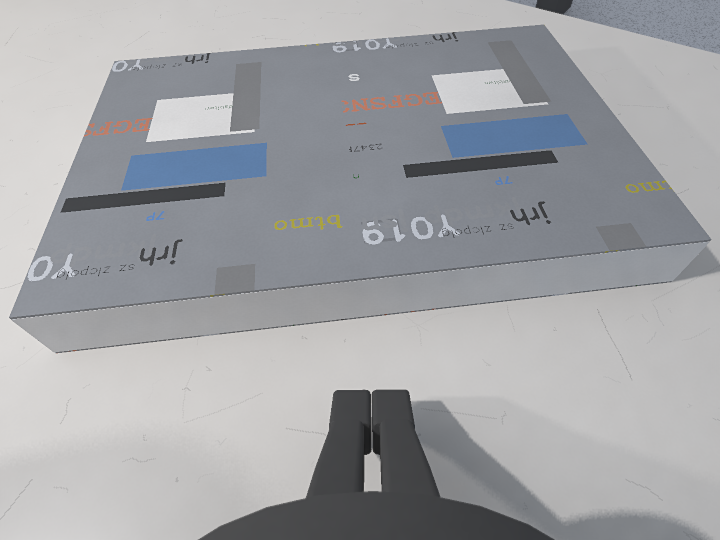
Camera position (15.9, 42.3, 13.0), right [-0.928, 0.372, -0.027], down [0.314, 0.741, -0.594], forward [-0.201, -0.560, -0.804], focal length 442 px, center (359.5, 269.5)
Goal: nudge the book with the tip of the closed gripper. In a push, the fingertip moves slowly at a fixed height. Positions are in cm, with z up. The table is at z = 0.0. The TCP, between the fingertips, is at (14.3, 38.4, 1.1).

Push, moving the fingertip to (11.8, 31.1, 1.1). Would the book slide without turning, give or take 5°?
Yes.

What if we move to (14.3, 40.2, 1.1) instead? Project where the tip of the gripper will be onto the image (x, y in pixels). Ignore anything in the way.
(397, 471)

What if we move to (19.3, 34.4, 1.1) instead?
(166, 347)

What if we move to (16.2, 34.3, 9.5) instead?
(162, 42)
